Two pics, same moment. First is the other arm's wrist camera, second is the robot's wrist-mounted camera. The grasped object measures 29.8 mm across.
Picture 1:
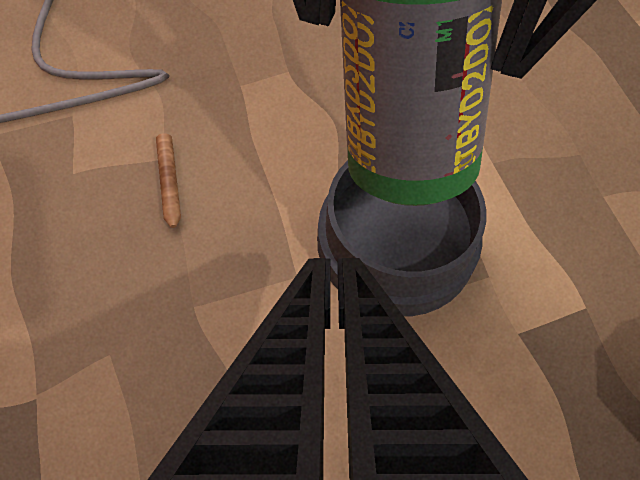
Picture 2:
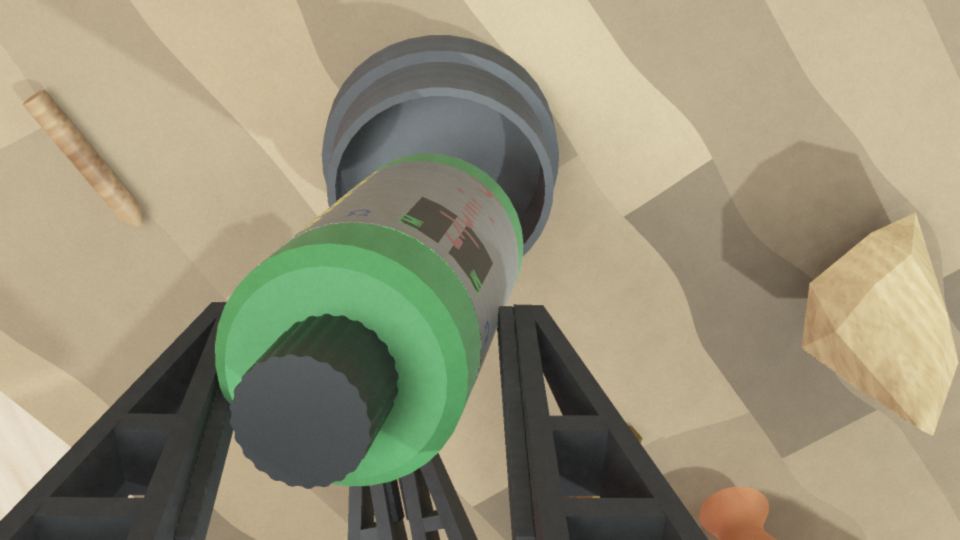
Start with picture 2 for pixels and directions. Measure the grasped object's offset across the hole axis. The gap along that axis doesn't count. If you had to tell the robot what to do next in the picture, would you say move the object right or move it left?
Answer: I'd say move it right.
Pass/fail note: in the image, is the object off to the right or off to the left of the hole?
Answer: Off to the left
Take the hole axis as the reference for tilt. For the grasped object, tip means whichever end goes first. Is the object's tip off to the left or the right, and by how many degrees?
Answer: The right, 11°
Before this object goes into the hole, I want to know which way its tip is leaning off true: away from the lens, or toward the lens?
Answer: Away from the lens
